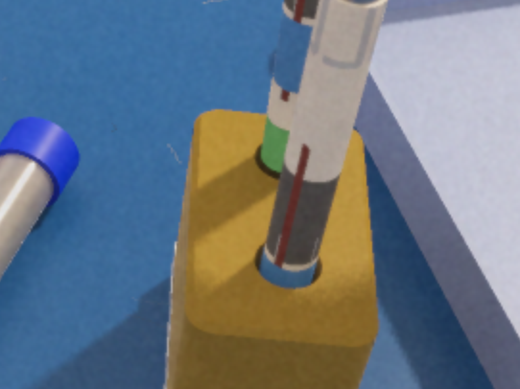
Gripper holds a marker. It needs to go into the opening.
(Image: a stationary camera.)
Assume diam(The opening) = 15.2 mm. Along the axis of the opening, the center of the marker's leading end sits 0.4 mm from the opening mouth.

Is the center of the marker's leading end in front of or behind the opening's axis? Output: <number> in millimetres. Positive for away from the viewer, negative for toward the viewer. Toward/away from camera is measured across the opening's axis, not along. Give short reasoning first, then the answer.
Leading end at (285, 159), opening at (285, 159)
Gap along the axis ≈ 0.4 mm
Pushed straight in, it lands at (284, 160)
Its miss has a component of 1.3 px toward the viewer
Scale that way ≈ 2.82 px/mm
Offset = 1.3 / 2.82 = 0.5 mm
Answer: -0.5

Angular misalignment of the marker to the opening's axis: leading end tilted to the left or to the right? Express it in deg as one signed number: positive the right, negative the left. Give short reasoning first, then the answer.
Leading end at (285, 159)
30 mm back along its center line: (302, 57)
If it were straight, that would be at (307, 60)
The difference has a component of 5.3 px to the left
At about 4.55 px/mm, that's 5.3 / 4.55 = 1.2 mm
Its rear end leans asin(1.2 / 30) = 2° that way, so its leading end points to the right
Answer: 2

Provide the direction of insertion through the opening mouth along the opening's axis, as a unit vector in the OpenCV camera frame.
[-0.11, 0.66, 0.74]

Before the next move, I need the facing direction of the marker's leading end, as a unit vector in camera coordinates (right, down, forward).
[-0.08, 0.68, 0.73]

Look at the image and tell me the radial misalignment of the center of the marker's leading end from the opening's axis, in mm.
0.5
